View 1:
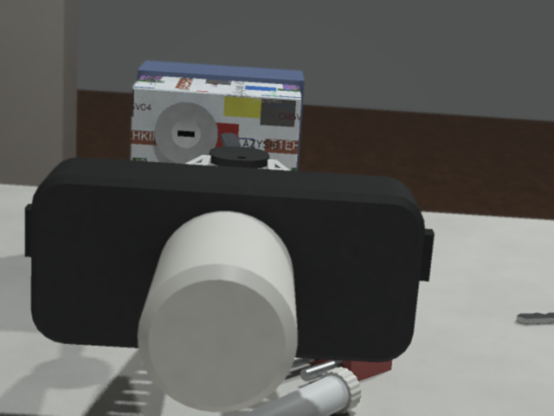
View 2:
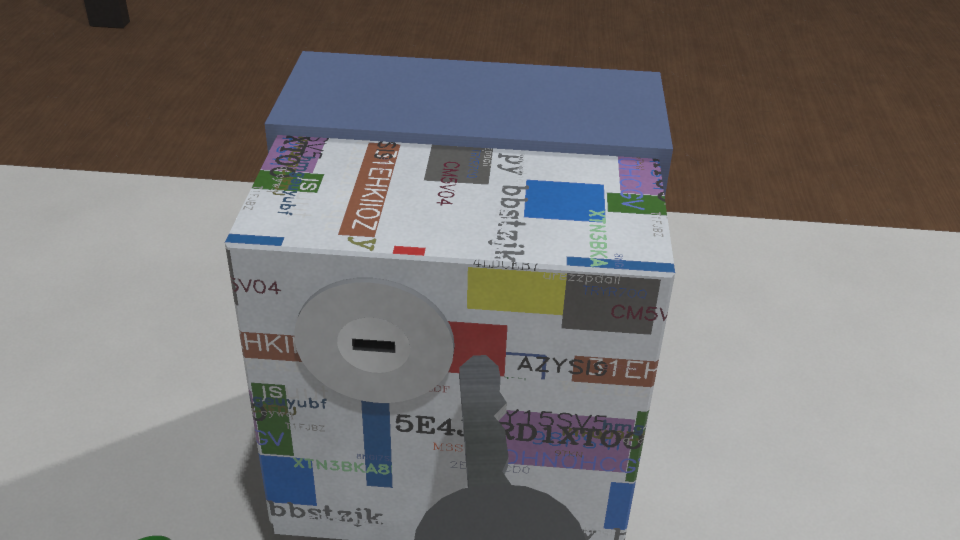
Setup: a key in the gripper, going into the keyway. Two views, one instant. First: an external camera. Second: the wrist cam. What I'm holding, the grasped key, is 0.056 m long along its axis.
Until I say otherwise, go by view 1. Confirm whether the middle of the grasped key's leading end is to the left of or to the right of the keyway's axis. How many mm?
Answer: Right, 20 mm
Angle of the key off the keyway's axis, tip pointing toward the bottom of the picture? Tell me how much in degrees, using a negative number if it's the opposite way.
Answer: -1
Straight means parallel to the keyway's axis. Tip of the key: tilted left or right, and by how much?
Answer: Left by 8°
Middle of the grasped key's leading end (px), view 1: [228, 135]
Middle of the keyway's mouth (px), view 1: [186, 133]
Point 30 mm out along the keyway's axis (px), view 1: [180, 147]
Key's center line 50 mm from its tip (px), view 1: [241, 161]
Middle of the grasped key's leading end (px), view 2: [479, 360]
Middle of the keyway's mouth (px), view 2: [373, 345]
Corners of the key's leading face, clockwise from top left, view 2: [473, 355], [486, 355], [485, 365], [473, 365]
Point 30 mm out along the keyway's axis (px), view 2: [343, 469]
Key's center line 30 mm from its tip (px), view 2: [493, 491]
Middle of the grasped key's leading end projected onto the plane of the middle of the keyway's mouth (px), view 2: [480, 348]
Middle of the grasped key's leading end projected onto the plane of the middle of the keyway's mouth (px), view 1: [228, 134]
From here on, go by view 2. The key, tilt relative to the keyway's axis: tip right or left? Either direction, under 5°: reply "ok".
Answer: Left
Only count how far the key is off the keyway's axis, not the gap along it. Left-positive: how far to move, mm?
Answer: 20 mm
